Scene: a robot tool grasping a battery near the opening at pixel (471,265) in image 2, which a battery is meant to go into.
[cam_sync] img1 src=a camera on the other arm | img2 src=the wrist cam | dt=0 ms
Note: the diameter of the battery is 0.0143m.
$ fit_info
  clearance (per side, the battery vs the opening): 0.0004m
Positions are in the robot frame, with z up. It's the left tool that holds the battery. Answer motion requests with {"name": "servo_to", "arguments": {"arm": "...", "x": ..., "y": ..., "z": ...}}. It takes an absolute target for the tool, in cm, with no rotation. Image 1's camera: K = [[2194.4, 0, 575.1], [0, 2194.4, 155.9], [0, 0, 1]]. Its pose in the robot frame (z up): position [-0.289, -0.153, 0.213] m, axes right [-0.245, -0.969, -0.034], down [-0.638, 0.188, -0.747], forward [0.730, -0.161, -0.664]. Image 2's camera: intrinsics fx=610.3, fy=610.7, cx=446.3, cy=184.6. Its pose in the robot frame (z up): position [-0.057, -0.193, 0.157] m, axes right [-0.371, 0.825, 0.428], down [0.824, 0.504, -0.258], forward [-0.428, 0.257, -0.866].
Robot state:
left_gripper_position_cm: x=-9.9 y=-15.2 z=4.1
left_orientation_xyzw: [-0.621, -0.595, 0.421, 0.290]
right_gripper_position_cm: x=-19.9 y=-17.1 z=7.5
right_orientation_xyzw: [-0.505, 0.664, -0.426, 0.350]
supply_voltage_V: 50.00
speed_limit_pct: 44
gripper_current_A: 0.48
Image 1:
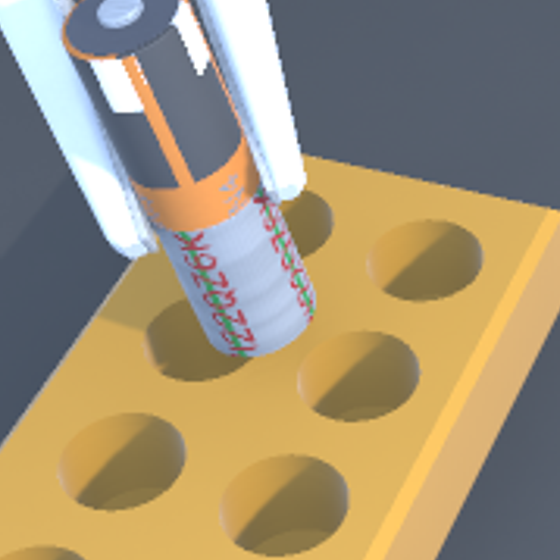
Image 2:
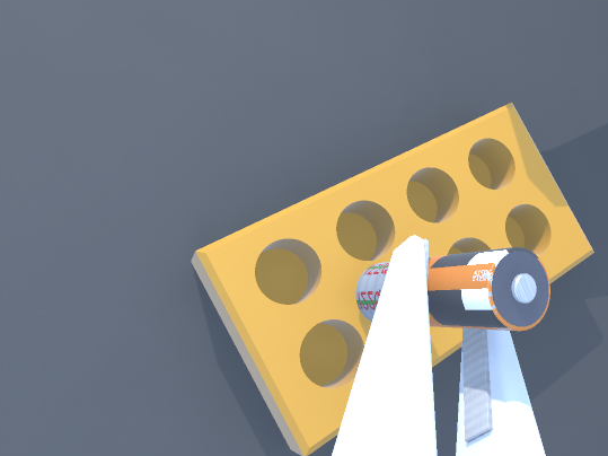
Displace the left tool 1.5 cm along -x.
{"name": "servo_to", "arguments": {"arm": "left", "x": -11.4, "y": -15.2, "z": 4.1}}
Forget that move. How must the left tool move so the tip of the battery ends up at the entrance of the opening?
{"name": "servo_to", "arguments": {"arm": "left", "x": -11.7, "y": -13.3, "z": 4.0}}
